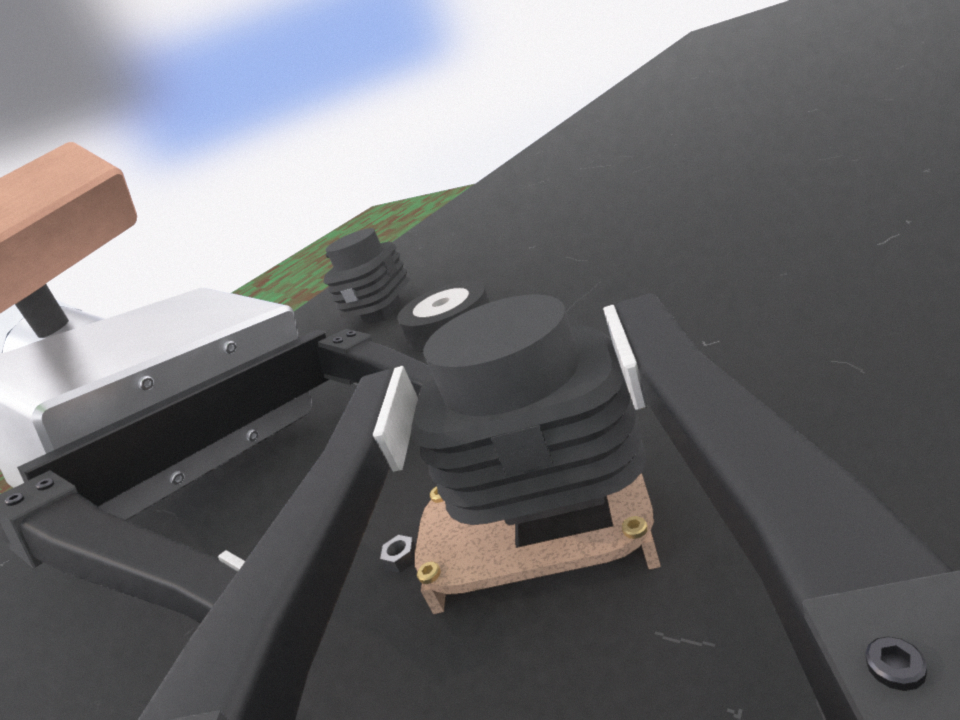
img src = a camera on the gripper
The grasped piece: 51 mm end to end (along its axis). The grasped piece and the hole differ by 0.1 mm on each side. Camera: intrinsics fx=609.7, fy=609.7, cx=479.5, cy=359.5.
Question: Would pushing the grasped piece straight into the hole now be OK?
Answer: Yes. It's lined up and straight, so guide it straight in.

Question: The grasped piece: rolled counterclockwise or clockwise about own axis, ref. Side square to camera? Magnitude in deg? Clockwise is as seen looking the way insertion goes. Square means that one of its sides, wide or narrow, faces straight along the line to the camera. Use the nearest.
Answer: Clockwise, 9.5 deg
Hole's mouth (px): (561, 515)
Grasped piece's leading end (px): (553, 495)
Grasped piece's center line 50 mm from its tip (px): (493, 332)
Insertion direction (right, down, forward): [0.32, 0.84, 0.44]
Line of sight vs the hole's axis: 48.0 deg
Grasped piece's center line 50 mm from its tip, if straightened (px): (493, 332)
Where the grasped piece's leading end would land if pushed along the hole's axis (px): (561, 515)
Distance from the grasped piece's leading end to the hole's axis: 0.0 mm
